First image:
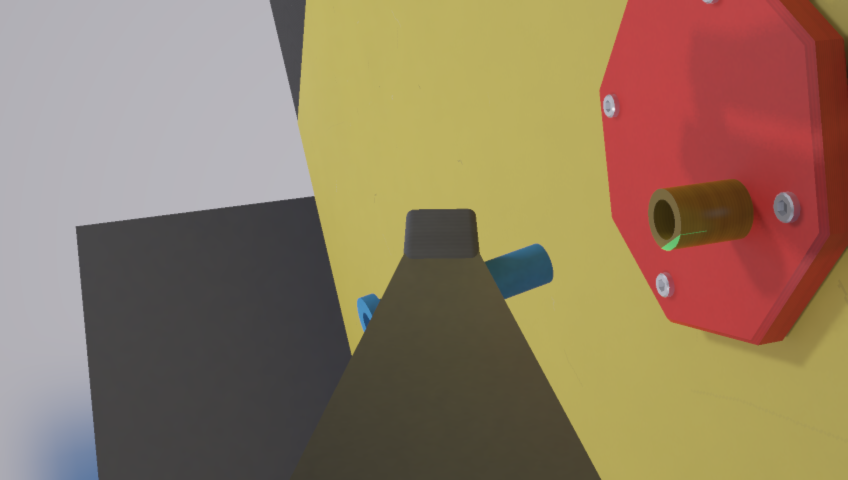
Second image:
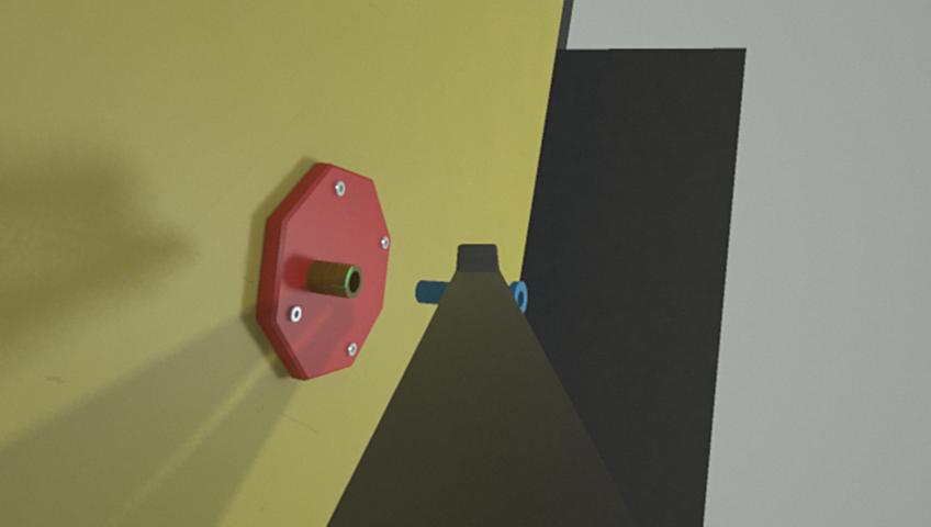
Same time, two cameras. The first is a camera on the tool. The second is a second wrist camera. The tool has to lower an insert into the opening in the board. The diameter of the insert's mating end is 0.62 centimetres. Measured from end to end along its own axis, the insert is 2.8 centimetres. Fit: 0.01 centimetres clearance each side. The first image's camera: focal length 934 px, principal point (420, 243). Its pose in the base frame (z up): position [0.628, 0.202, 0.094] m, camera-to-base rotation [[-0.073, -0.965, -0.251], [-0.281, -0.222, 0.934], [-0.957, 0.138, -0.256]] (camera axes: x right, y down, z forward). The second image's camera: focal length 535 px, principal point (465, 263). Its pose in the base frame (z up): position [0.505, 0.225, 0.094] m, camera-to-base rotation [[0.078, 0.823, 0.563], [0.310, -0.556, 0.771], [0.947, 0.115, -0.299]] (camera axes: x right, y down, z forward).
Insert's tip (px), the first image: (542, 263)
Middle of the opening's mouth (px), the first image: (664, 219)
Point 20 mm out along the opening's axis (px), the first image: (546, 237)
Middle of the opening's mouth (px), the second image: (354, 282)
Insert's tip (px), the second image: (421, 291)
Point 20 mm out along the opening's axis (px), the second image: (419, 291)
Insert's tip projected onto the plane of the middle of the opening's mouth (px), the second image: (346, 281)
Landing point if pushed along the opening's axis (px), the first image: (676, 242)

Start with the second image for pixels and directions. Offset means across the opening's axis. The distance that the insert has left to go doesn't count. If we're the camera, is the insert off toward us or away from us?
toward us

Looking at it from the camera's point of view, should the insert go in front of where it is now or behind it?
behind

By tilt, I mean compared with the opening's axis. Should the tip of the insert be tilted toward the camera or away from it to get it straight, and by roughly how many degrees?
Toward the camera, 10°

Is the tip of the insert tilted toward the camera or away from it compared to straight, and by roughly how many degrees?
Away from the camera, 10°

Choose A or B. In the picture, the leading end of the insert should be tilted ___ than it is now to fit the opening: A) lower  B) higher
B
